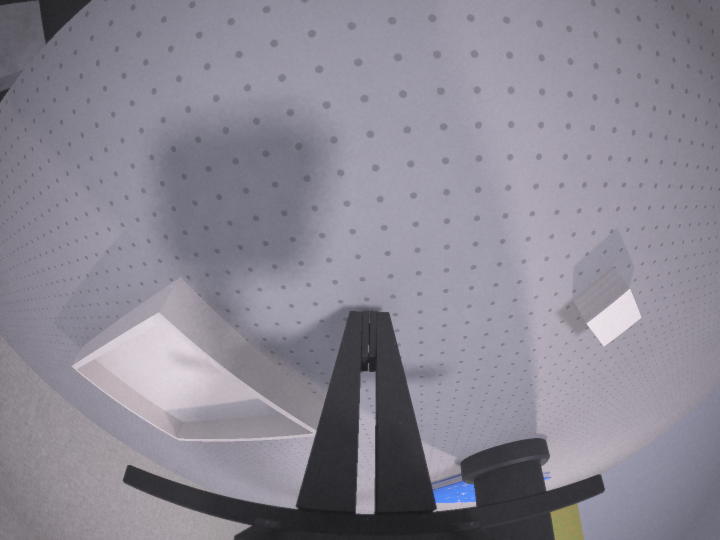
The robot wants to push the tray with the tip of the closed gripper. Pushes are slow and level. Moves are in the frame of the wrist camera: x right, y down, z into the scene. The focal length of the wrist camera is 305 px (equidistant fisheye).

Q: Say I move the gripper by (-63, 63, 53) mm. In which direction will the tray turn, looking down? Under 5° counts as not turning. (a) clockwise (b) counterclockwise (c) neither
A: a

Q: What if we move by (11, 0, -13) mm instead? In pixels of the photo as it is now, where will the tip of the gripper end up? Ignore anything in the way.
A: (404, 325)

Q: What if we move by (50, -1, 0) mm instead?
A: (501, 312)

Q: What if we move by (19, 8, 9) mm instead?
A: (416, 334)

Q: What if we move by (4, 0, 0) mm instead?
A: (380, 318)
